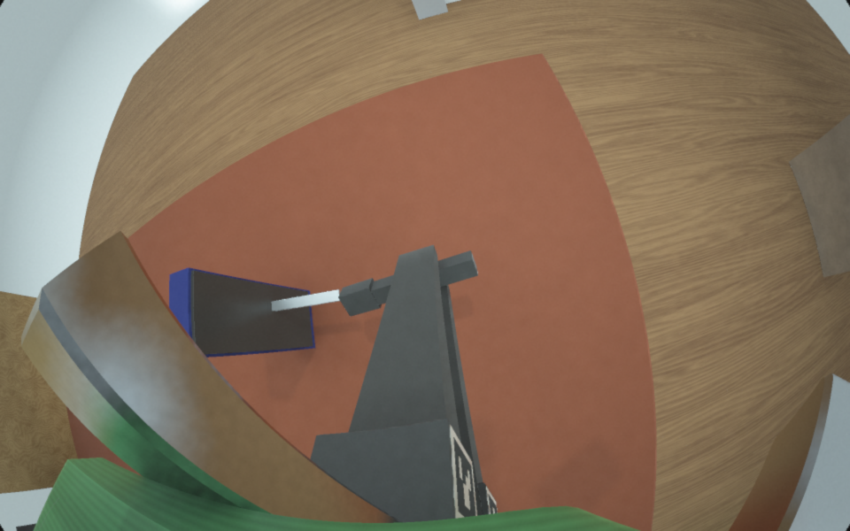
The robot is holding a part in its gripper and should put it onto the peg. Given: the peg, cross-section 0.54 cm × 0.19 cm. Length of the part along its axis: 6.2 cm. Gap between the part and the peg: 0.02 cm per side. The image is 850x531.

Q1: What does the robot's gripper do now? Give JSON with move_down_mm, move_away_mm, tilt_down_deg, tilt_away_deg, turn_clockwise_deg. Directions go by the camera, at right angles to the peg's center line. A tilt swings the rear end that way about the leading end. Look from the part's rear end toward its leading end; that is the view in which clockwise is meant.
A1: {"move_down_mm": -3.7, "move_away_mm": 1.0, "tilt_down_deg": 7, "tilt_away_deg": 1, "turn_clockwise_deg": 41}
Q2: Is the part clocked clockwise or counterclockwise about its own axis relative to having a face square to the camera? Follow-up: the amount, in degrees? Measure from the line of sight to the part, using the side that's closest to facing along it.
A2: 29° counterclockwise
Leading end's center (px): [346, 302]
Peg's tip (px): [339, 295]
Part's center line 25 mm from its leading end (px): [394, 287]
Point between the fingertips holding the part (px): [425, 270]
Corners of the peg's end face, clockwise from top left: [338, 289], [340, 289], [341, 301], [339, 300]
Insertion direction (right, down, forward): [-0.96, 0.18, 0.22]
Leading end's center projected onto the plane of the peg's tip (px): [340, 303]
